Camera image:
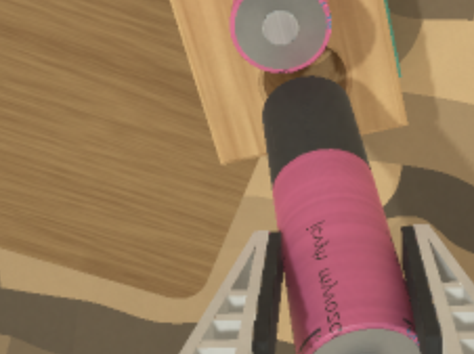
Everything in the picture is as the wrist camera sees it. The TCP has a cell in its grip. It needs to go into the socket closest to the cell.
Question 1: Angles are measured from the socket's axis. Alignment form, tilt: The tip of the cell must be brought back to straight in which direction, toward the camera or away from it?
The tip must be brought back 11° away from the camera.
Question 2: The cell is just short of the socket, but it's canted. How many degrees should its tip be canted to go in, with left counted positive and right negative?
-5°
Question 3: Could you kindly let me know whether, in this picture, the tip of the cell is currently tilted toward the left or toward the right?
The tip is tilted toward the left.
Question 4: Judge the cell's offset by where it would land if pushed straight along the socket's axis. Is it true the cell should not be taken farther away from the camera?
No
